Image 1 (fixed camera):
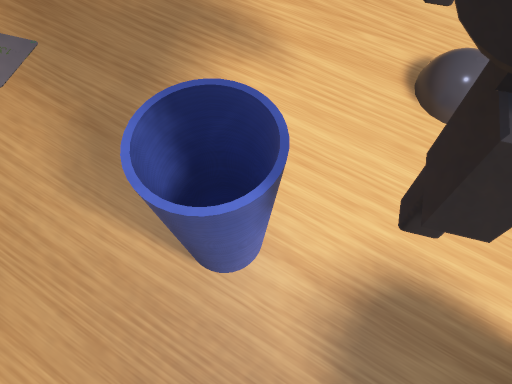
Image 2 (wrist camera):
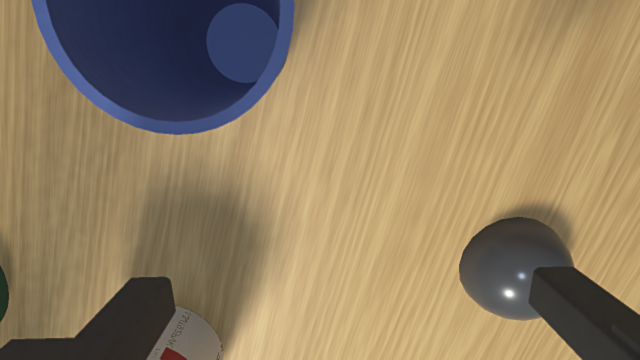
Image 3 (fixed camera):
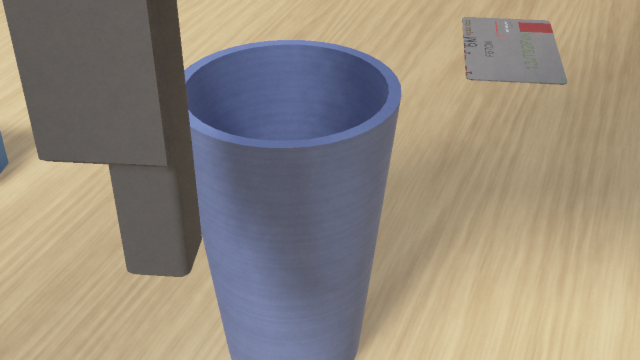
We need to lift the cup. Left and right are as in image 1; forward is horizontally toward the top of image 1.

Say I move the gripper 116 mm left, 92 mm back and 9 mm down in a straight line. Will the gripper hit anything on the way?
Yes
